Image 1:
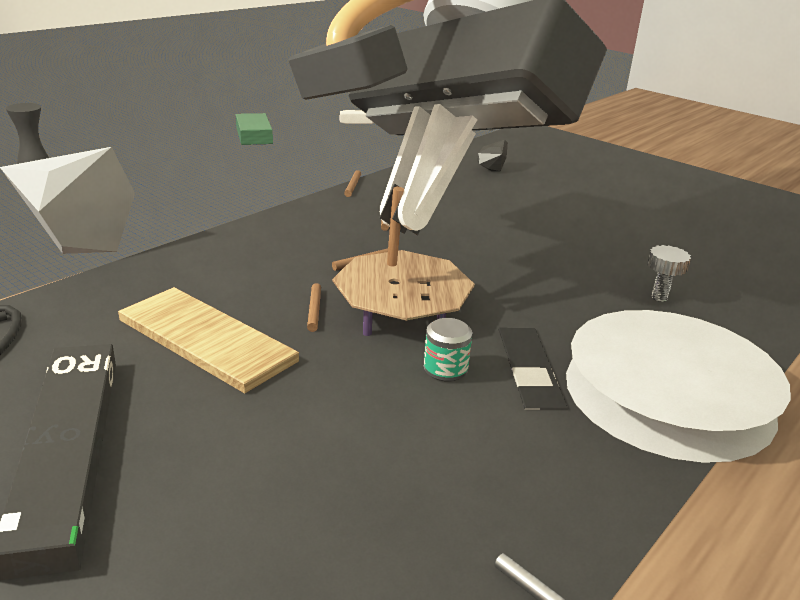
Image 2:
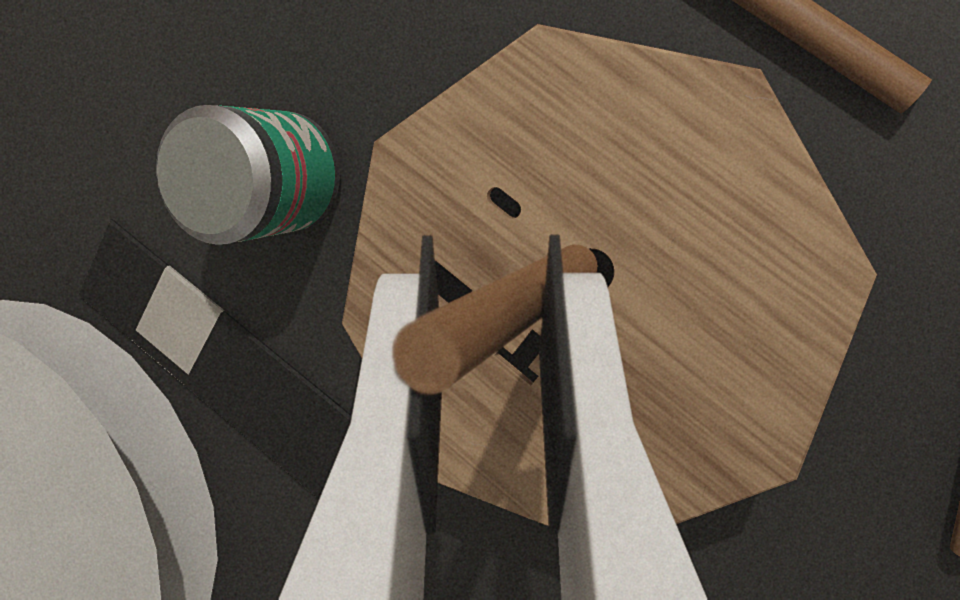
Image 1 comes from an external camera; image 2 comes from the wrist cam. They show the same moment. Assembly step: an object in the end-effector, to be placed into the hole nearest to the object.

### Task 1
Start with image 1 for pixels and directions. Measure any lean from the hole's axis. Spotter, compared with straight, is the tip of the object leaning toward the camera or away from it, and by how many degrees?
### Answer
Away from the camera, 2°

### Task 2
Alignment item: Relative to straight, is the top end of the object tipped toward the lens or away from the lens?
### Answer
The top end is tipped 2° toward the lens.

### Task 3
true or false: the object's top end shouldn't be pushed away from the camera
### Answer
false

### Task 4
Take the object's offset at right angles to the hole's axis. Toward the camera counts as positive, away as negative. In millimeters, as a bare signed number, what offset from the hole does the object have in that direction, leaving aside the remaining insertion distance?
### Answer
2

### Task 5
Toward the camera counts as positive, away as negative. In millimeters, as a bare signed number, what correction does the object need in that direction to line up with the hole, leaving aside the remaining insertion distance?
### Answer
-2

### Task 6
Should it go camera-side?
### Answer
No.

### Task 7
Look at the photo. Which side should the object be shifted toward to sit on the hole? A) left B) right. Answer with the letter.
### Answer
B

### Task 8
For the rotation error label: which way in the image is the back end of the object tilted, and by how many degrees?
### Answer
Right, 2°

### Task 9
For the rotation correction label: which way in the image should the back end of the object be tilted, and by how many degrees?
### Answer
Left, 2°

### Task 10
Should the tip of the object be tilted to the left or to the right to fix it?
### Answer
The tip should be tilted to the right.
